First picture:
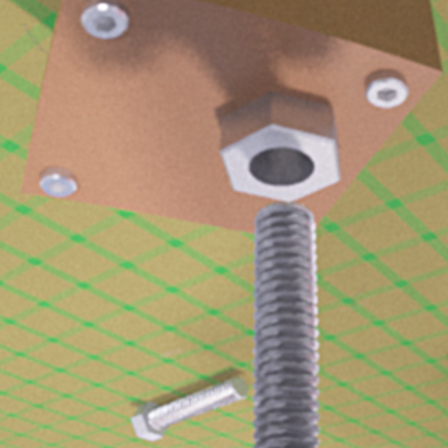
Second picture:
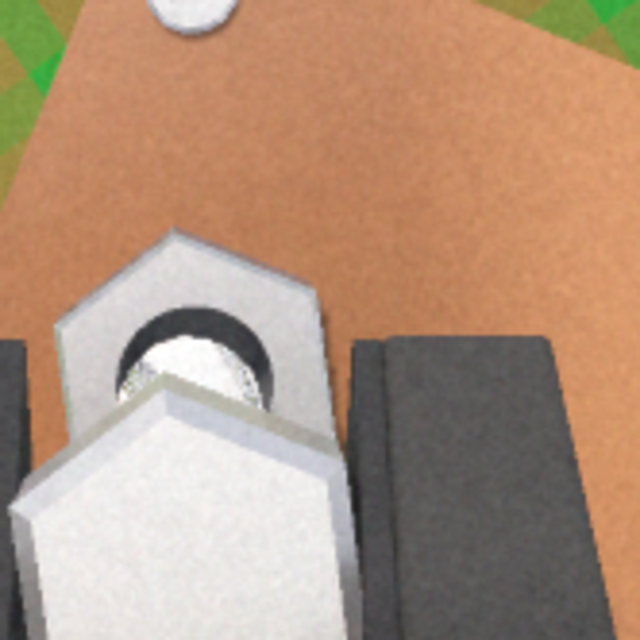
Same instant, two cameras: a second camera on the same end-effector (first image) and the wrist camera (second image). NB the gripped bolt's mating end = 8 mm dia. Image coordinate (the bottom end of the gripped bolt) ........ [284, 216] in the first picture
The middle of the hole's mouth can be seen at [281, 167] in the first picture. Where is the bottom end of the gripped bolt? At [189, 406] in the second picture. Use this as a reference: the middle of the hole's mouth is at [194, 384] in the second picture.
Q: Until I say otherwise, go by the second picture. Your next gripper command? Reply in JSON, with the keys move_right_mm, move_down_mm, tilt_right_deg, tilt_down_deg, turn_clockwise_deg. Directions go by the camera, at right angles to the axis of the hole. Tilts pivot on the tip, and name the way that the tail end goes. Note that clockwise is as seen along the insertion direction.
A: {"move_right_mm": 0.3, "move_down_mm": -0.3, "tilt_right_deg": 0, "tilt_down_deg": 0, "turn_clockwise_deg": 0}
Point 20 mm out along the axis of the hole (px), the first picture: [282, 294]
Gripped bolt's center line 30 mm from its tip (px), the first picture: [286, 432]
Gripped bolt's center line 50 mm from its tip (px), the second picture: [190, 565]
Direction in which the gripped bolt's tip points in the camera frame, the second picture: [0.00, -0.14, 0.99]
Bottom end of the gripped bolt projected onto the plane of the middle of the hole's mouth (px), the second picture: [189, 389]
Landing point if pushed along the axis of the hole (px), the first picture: [283, 166]

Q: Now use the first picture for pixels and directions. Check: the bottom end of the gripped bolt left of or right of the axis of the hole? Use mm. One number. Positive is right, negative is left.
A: 0.3
